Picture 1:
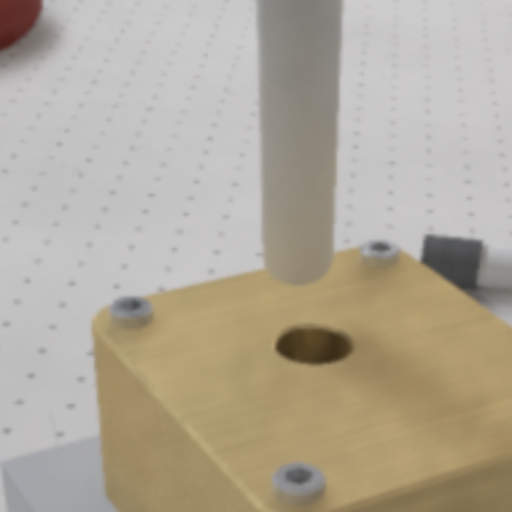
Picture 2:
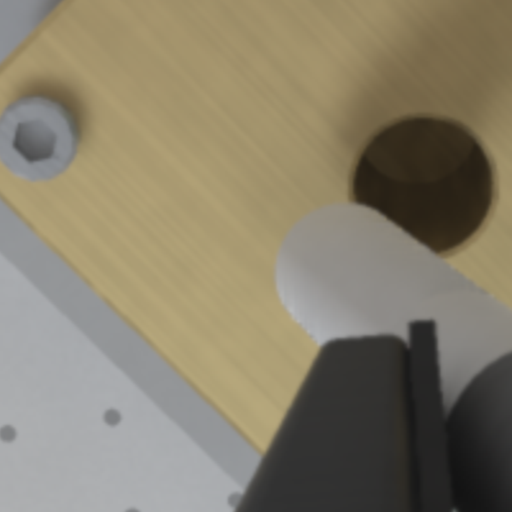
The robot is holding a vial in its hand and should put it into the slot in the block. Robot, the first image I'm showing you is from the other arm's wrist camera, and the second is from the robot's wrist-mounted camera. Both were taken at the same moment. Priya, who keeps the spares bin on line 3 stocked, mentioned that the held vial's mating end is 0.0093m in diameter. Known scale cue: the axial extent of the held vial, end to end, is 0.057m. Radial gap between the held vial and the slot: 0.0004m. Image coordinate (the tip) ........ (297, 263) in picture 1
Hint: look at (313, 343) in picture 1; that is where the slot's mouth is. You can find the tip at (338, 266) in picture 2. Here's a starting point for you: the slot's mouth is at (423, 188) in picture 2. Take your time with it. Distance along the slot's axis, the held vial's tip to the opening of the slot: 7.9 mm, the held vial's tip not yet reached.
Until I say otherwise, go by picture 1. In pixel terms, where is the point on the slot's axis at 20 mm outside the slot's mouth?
(321, 194)
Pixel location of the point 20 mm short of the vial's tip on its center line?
(298, 127)
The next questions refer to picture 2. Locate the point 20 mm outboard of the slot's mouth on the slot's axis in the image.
(430, 254)
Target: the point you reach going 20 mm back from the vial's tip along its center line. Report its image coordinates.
(417, 337)
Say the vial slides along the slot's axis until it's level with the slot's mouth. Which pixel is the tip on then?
(339, 240)
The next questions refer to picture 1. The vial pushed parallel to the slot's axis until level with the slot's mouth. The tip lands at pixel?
(295, 318)
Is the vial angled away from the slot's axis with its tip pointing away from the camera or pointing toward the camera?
away
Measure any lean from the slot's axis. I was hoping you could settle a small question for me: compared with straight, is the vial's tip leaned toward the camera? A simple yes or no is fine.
No
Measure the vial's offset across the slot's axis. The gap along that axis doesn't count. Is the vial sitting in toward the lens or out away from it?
out
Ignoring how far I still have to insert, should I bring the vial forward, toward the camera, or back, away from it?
I should bring it forward.
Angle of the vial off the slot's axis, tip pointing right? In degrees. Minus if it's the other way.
2
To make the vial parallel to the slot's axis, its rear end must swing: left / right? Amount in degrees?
2° right
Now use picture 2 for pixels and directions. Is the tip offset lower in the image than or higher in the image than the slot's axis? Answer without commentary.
lower
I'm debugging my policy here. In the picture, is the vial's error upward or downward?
Downward
